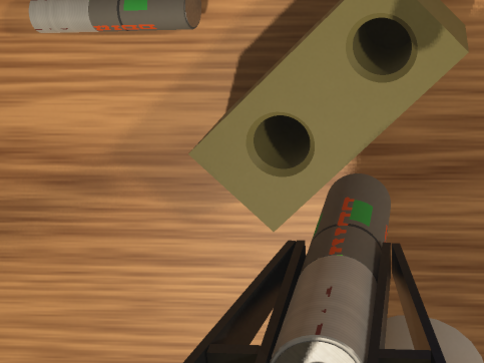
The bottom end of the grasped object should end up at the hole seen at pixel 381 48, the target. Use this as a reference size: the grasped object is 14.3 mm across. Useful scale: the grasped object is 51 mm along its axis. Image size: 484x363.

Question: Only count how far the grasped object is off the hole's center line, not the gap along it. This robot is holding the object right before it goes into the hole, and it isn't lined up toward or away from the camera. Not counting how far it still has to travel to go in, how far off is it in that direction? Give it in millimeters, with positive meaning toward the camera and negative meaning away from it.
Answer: -22.5 mm

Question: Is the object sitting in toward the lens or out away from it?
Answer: out

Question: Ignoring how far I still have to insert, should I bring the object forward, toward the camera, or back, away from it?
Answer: I should bring it forward.
